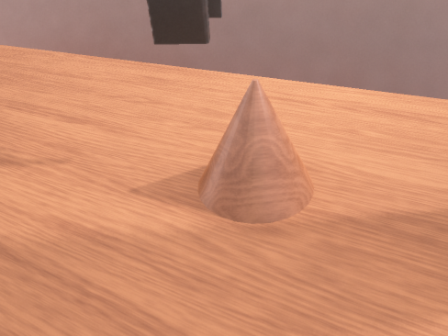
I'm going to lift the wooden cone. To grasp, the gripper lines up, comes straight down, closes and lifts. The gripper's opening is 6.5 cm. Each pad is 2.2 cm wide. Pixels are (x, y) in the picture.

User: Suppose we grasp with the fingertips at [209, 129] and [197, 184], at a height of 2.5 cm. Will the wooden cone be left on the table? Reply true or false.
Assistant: true
